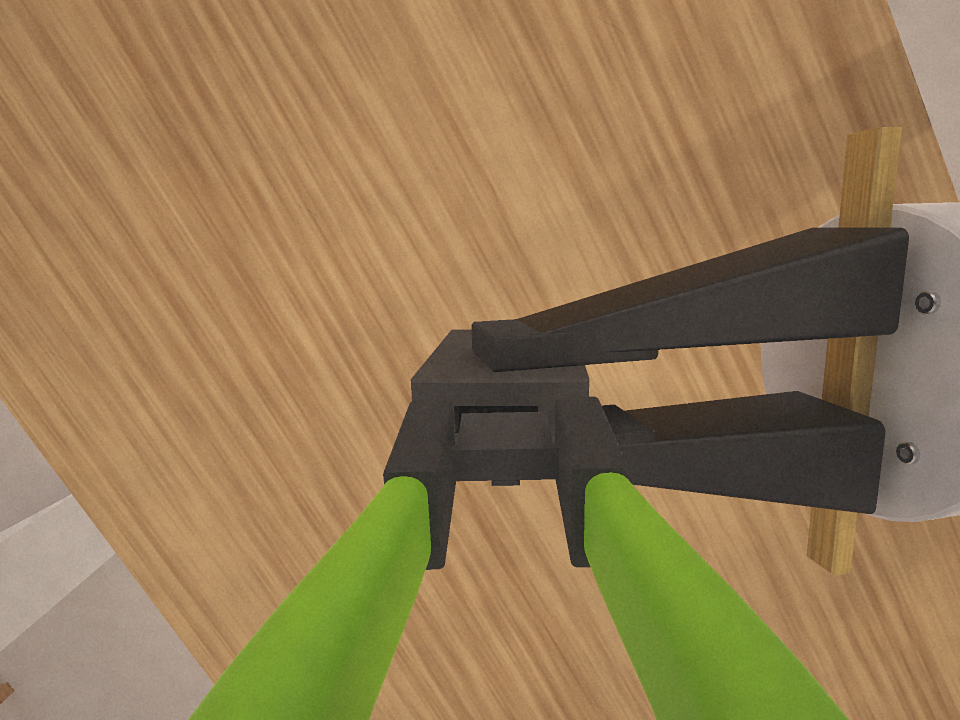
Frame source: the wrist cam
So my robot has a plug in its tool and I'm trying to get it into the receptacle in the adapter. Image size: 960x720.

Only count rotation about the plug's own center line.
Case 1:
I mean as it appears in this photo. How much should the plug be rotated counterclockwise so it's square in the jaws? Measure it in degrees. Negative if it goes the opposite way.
0
